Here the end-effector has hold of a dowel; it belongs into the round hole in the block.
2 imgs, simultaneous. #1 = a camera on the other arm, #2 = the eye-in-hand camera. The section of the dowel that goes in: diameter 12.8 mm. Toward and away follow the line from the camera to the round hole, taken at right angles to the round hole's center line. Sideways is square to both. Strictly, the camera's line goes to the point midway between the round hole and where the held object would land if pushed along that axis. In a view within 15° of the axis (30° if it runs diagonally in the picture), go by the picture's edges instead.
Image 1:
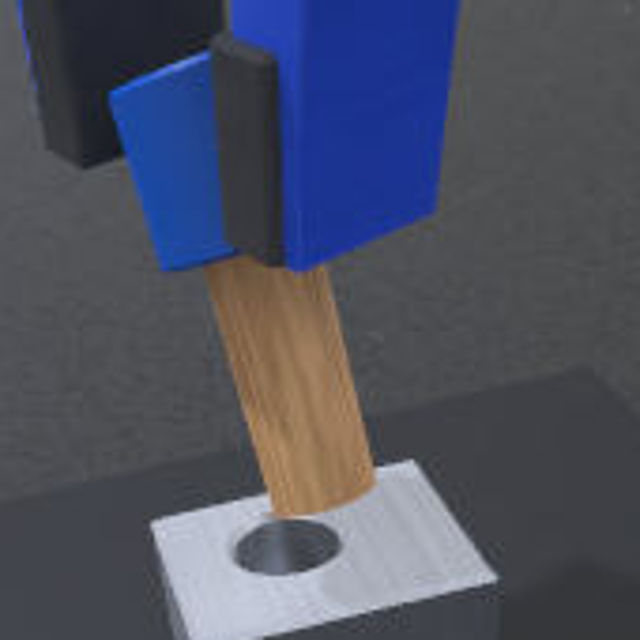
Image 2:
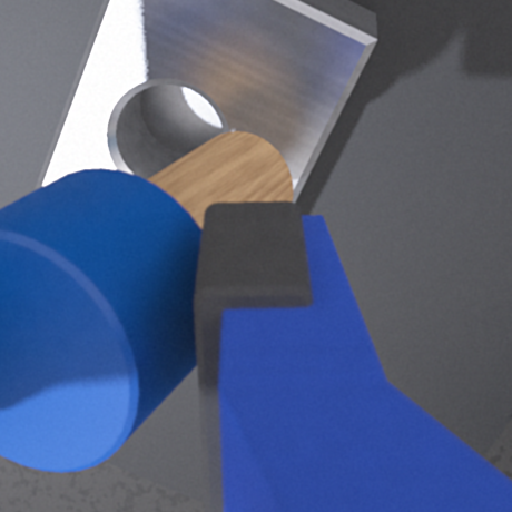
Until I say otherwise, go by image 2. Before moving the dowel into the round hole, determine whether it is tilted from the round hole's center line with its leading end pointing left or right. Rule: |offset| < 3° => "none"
Right

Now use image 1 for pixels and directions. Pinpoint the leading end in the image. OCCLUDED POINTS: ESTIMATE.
(324, 496)

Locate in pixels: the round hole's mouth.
(286, 540)

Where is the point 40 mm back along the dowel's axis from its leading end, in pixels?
(223, 113)

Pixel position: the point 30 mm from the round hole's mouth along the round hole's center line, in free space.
(260, 308)

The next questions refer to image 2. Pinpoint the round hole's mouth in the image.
(168, 141)

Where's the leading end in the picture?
(242, 184)

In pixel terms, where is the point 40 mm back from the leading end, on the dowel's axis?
(50, 332)

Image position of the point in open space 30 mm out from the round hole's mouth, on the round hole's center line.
(113, 230)

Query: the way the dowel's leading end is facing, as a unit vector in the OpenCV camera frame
[0.38, -0.40, 0.83]

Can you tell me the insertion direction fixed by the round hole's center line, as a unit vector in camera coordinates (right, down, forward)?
[0.09, -0.44, 0.89]

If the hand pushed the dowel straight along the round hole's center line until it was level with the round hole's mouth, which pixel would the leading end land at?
(252, 154)

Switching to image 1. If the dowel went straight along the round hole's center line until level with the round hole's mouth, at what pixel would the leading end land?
(331, 576)
